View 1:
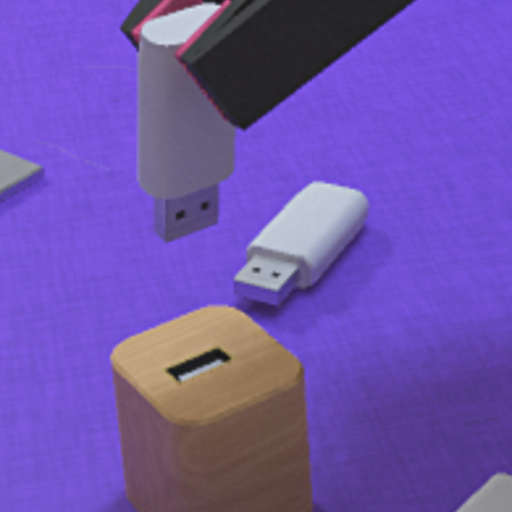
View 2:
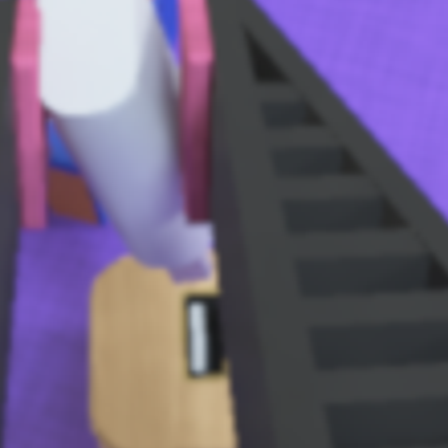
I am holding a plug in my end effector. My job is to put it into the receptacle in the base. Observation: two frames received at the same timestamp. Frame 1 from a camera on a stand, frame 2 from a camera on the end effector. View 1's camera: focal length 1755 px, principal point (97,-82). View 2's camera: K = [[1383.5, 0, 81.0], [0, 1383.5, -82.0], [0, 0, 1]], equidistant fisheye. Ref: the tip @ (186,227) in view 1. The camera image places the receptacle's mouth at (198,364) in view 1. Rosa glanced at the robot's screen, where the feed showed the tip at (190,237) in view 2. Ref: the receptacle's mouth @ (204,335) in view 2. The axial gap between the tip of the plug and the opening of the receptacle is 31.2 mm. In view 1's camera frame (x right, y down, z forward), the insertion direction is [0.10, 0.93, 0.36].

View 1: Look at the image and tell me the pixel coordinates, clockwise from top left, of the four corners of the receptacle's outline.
(164,369), (218,346), (232,359), (178,382)
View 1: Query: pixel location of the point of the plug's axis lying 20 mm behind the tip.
(187,141)
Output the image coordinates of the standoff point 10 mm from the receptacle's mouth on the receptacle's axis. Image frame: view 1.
(194,321)
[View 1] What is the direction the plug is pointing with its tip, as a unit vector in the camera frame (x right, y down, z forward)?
[0.01, 0.88, 0.48]
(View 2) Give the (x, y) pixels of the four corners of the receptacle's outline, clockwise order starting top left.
(183,294), (220,292), (224,376), (187,378)
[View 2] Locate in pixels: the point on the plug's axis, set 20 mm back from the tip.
(151,159)
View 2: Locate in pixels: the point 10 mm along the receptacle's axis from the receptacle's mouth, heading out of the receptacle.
(200,307)
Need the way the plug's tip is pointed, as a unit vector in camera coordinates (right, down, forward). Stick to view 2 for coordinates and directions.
[0.27, 0.60, 0.75]
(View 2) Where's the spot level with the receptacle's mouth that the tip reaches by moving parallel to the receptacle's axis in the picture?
(202,333)
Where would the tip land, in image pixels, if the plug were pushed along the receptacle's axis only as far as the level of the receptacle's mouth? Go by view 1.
(198,365)
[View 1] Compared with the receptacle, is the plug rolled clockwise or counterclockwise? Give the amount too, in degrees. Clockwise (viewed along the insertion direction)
0°
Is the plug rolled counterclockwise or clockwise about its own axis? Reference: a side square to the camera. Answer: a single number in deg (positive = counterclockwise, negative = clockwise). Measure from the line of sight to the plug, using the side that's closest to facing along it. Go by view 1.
32
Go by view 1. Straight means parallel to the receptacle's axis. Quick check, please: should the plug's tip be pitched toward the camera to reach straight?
Yes
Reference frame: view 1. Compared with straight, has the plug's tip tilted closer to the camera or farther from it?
Farther from the camera.
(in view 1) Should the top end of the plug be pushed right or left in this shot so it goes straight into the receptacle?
Left.
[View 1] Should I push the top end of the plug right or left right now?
Left
